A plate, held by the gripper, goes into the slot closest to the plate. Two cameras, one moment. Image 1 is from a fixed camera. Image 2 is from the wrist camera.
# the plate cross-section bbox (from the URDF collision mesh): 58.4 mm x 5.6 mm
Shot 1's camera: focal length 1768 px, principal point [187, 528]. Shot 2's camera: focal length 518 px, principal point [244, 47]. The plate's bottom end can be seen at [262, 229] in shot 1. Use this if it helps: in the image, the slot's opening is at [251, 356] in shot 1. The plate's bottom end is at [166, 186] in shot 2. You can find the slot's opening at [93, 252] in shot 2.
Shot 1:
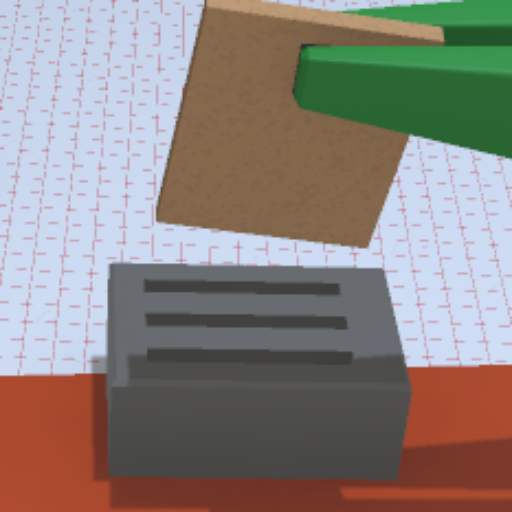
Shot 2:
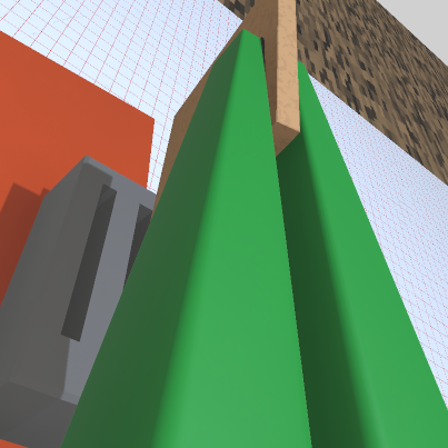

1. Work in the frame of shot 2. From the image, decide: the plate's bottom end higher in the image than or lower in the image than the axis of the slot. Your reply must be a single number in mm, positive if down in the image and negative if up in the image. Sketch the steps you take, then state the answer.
Leading end at [166, 186], slot at [93, 252]
Gap along the axis ≈ 42.6 mm
Pushed straight in, it lands at [92, 251]
Its miss has a component of 1.2 px up in the image
Scale that way ≈ 2.89 px/mm
Offset = 1.2 / 2.89 = 0.4 mm
=> -0.4
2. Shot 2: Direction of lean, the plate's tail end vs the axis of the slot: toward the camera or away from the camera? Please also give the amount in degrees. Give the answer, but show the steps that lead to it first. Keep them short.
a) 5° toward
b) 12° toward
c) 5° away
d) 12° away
If it were straight, the plate would be seen about 51° from end-on
It's seen about 39° from end-on
Its tail end leans 51 - 39 = 12° toward the camera, so its leading end points away from the camera
=> b
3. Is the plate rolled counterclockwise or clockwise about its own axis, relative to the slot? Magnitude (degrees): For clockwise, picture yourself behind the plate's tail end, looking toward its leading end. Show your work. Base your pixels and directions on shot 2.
Across its leading end, its midline runs from [158, 183] to [174, 189]
Matched to the slot, that would run from [158, 183] to [174, 189]
So it's rolled about 0°
=> 0°
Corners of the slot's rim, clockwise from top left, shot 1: [147, 347], [352, 351], [355, 364], [147, 361]
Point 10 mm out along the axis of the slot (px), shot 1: [253, 327]
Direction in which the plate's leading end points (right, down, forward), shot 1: [-0.19, 0.59, 0.78]
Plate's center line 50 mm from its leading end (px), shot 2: [245, 88]
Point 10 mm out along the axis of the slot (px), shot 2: [109, 238]
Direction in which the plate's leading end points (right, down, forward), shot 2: [-0.50, 0.66, 0.56]
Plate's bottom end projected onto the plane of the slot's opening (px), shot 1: [250, 357]
